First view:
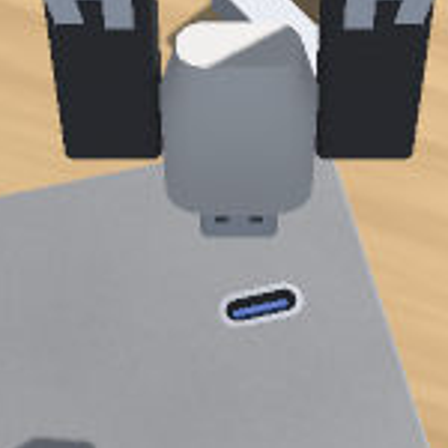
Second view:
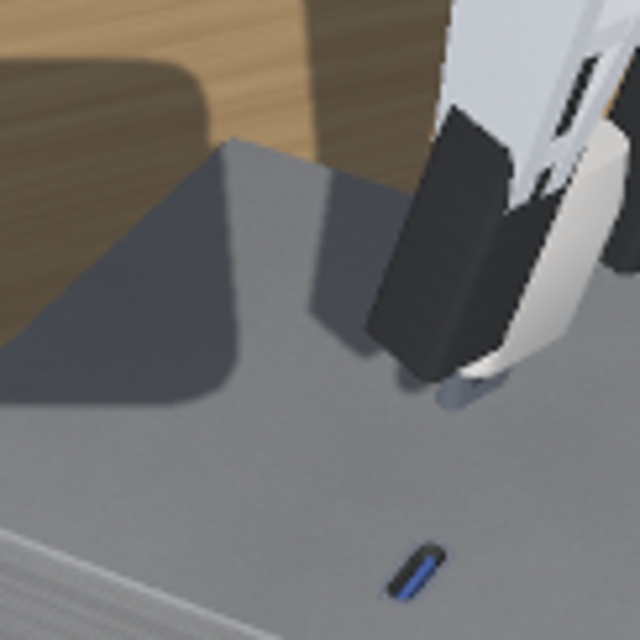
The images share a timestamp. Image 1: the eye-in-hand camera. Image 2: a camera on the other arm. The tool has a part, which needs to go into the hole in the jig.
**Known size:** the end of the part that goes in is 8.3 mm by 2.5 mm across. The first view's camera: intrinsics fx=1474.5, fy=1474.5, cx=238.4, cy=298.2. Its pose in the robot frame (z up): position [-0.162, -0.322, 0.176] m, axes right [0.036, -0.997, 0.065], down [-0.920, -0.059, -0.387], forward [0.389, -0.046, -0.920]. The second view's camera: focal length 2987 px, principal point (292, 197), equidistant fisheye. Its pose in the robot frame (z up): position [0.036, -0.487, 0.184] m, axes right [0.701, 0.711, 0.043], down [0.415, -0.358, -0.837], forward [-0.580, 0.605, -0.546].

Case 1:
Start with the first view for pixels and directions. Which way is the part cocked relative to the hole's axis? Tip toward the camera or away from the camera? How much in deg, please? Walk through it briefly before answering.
If it were straight, the part would be seen about 26° from end-on
It's seen about 39° from end-on
Its upper end leans 39 - 26 = 13° away from the camera, so its tip points toward the camera
Final answer: 13 degrees toward
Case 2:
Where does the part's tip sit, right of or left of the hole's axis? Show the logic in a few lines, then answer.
Tip at (238, 230), hole at (261, 305)
Gap along the axis ≈ 18.5 mm
Pushed straight in, it lands at (228, 297)
Its miss has a component of 33.3 px left
Scale that way ≈ 8.39 px/mm
Offset = 33.3 / 8.39 = 4.0 mm
Final answer: Left
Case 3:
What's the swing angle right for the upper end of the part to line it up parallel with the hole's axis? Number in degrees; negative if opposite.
6
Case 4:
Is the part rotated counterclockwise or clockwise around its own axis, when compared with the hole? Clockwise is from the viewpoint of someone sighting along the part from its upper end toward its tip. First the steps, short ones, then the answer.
Across its tip, its midline runs from (200, 230) to (276, 230)
Matched to the hole, that would run from (202, 238) to (275, 222)
So it's rolled about 16° clockwise
Final answer: Clockwise
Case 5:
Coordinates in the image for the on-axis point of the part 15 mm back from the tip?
(238, 135)
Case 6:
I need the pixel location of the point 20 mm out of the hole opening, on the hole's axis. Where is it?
(276, 233)
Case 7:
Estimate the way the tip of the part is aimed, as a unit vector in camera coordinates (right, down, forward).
[0.00, 0.59, 0.81]
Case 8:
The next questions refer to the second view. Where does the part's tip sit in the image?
(469, 390)
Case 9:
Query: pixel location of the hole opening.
(416, 572)
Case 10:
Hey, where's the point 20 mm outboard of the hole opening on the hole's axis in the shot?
(432, 390)
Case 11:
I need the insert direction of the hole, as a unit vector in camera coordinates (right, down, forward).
[-0.04, 0.84, 0.55]
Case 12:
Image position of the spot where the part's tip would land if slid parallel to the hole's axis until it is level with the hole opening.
(453, 557)
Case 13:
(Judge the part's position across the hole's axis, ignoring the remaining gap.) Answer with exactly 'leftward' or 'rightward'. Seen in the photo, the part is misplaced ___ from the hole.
rightward
